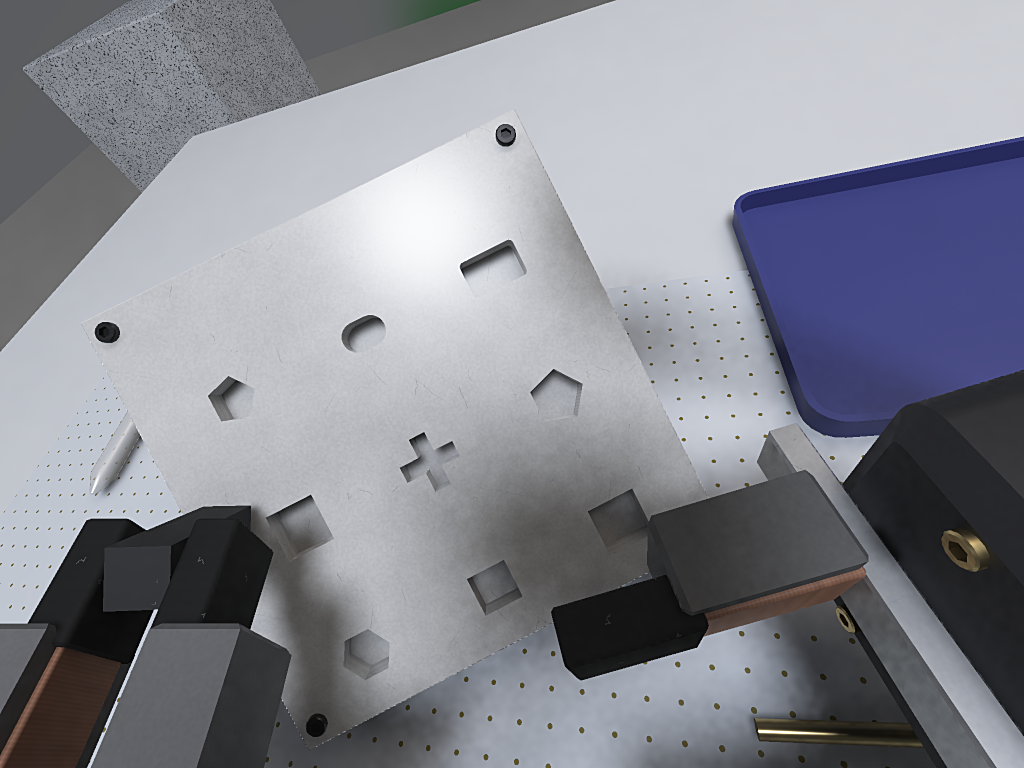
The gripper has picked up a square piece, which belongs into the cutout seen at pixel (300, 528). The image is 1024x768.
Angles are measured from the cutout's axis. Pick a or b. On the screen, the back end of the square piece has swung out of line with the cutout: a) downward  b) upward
b
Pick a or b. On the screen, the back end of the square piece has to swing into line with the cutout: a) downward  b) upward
a
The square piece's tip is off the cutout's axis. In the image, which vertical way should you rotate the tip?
Up
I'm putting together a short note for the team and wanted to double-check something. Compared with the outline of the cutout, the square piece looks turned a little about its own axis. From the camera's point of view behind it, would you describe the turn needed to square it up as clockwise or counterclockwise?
Counterclockwise
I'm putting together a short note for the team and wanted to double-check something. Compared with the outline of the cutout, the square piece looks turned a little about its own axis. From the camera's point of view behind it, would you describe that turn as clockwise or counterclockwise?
Clockwise
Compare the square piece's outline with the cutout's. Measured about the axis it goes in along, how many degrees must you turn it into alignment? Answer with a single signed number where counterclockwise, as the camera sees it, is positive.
+27 degrees
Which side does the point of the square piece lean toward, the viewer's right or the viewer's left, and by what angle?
The viewer's left, 3°
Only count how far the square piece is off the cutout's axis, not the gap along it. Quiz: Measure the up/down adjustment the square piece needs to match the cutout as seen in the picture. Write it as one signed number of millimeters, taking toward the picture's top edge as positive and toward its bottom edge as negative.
-1 mm
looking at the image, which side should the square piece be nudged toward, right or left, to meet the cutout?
right
